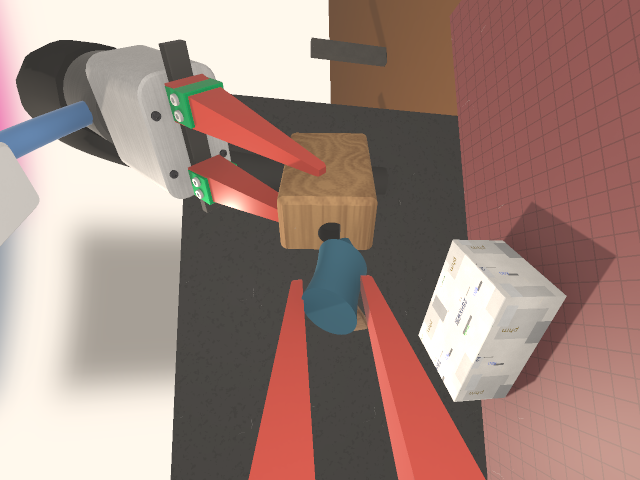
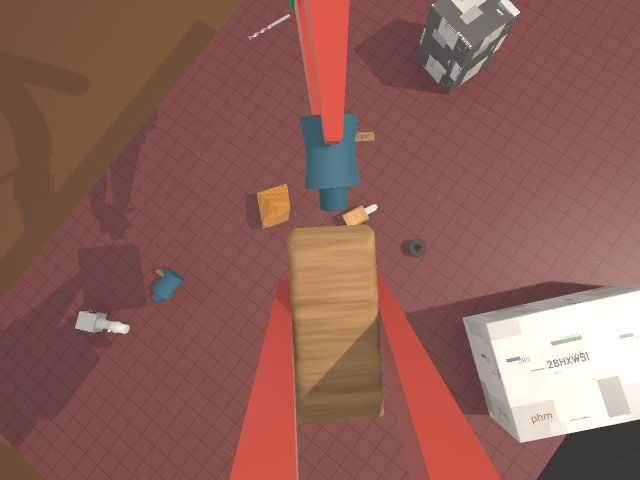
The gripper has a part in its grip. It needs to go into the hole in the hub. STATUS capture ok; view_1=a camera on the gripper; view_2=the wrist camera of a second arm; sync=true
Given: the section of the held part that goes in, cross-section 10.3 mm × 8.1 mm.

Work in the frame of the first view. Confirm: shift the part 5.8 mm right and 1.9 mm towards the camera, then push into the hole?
Not yet. That move goes the wrong way. Swing the part's tail end 12° right, pivoting on its leading end. Roll it 30° clockwise, as seen from its tail end. Move the part 5.8 mm left and 1.9 mm towards the camera. Then push it straight in.
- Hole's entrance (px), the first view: (331, 233)
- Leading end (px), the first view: (346, 247)
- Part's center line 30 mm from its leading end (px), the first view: (330, 306)
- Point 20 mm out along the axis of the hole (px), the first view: (331, 269)
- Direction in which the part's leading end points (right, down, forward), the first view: [0.23, -0.62, 0.75]
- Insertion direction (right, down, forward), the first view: [0.03, -0.65, 0.76]
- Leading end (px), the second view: (334, 208)
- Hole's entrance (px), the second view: (332, 226)
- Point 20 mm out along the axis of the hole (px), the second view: (329, 169)
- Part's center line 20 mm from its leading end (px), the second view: (331, 153)
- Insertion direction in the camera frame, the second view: [0.06, 1.00, 0.03]
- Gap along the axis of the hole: 6.6 mm
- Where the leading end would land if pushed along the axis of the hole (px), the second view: (335, 226)
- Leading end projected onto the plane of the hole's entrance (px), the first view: (346, 236)
